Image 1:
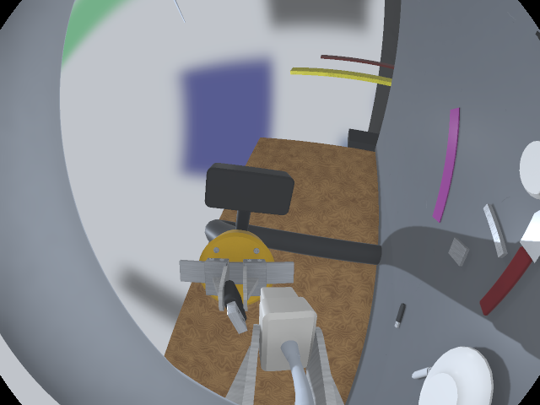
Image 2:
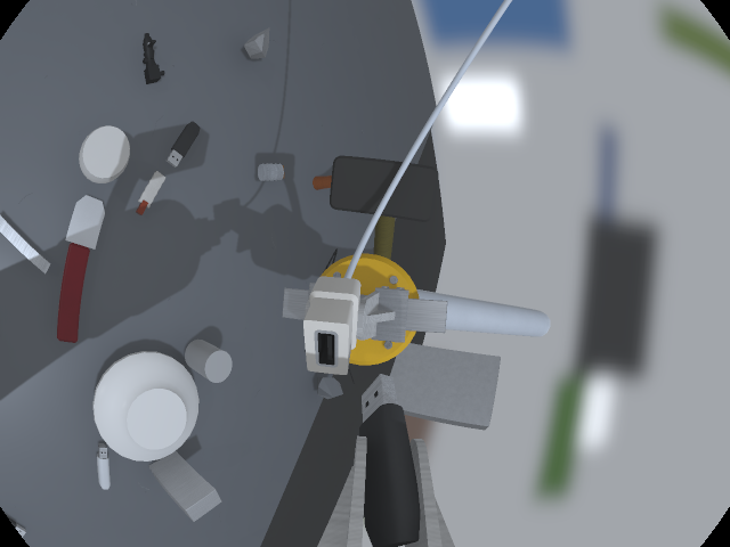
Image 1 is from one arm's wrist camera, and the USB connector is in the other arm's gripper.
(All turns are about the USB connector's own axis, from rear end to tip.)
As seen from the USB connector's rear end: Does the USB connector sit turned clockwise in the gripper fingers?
Yes

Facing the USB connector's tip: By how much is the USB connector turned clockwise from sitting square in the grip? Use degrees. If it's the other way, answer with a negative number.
-24

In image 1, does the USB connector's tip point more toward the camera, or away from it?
Toward

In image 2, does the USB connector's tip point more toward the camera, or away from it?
Away

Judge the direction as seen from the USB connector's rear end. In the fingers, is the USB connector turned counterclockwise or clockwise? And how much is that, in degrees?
24 deg clockwise
